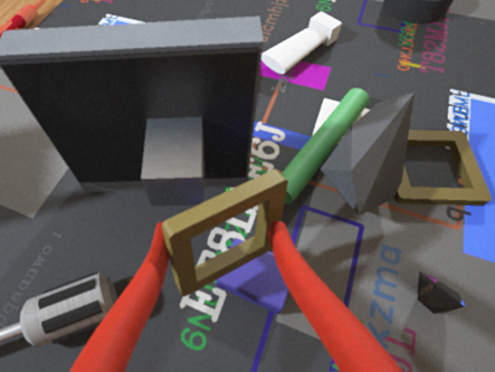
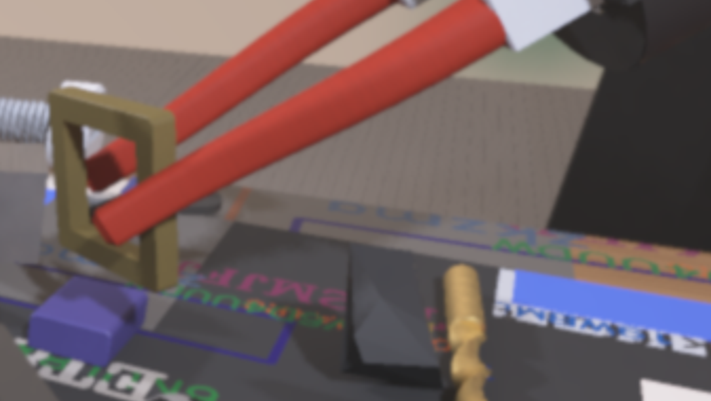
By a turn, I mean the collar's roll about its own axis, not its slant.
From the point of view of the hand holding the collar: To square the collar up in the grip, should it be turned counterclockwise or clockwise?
clockwise
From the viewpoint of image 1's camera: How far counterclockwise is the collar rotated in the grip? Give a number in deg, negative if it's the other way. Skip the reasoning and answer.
3
